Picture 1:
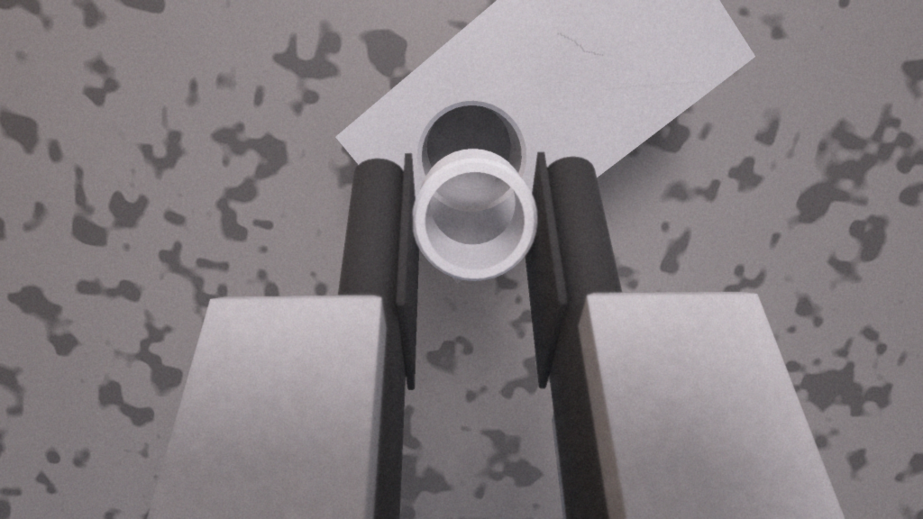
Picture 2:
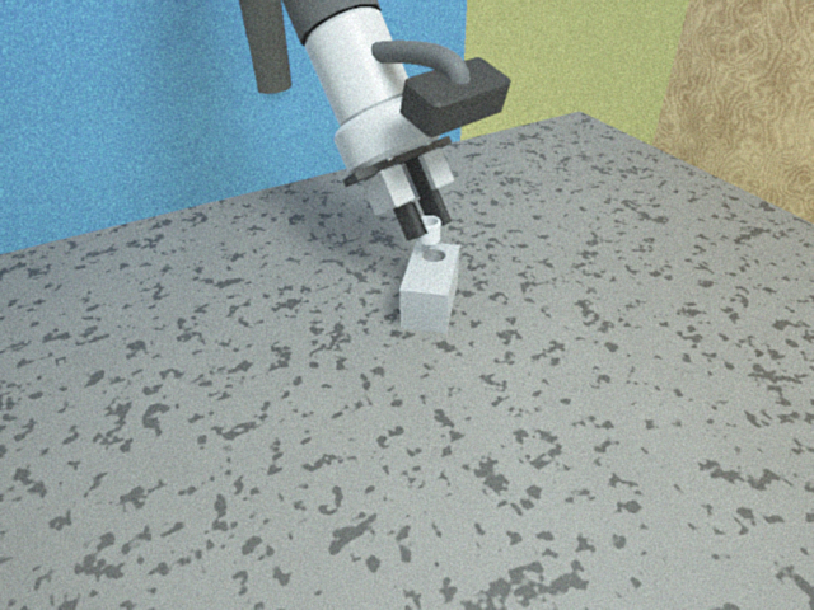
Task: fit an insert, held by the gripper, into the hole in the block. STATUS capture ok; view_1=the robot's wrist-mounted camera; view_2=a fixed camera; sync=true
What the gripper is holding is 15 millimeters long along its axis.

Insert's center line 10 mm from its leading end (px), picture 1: [473, 215]
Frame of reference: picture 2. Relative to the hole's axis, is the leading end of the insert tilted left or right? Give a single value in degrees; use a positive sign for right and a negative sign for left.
0
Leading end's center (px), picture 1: [472, 203]
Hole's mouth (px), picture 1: [471, 157]
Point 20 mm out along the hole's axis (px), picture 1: [475, 170]
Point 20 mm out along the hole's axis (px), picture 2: [434, 231]
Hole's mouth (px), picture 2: [433, 254]
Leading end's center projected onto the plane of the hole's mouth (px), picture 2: [428, 251]
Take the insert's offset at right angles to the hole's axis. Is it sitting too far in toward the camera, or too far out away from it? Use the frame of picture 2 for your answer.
Too far out away from it
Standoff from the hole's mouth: 11.1 mm
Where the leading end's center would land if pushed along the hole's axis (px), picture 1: [470, 192]
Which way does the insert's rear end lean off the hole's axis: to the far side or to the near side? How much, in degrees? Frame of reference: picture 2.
1 degree to the far side
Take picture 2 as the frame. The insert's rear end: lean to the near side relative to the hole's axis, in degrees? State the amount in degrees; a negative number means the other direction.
-1
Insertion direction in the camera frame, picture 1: [0.00, -0.26, 0.97]
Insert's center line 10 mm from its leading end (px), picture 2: [428, 226]
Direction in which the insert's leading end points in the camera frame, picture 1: [0.01, -0.27, 0.96]
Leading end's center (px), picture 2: [428, 238]
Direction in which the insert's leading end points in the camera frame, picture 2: [0.01, 0.78, 0.62]
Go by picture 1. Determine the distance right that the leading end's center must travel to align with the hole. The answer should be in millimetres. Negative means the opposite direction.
0.1
